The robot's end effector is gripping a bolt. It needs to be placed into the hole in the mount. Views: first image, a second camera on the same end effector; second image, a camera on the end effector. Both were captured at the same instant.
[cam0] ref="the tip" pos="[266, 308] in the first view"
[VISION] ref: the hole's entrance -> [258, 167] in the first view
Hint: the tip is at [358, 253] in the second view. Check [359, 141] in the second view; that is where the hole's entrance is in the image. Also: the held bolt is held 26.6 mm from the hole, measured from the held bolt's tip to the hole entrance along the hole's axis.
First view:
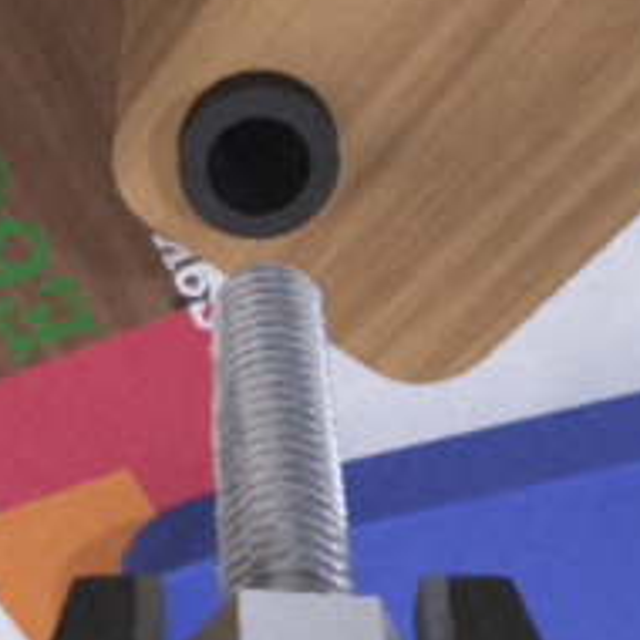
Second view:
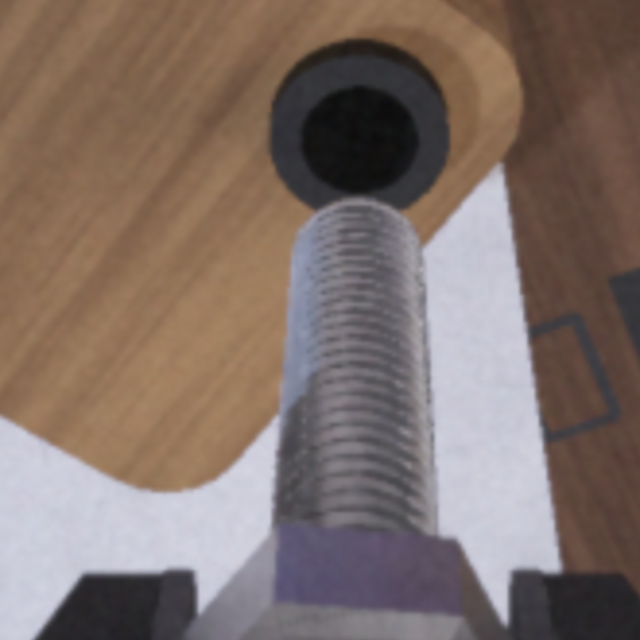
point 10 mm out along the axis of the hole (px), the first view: [261, 212]
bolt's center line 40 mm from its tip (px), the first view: [285, 576]
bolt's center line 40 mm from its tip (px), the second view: [354, 534]
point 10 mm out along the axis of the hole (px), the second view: [359, 184]
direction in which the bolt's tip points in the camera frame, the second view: [0.01, -0.53, 0.85]
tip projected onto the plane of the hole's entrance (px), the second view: [358, 128]
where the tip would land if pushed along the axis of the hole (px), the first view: [259, 178]

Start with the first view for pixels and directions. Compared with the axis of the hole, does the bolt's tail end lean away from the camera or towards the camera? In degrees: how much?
0°

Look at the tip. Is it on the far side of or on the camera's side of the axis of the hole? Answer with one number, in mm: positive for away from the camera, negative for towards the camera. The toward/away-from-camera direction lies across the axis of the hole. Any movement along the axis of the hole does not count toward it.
1

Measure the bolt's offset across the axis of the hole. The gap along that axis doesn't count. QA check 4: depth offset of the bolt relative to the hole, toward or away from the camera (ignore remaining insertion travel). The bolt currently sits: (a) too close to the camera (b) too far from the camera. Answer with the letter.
b

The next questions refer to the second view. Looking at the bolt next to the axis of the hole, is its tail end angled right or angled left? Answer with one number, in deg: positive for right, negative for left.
0
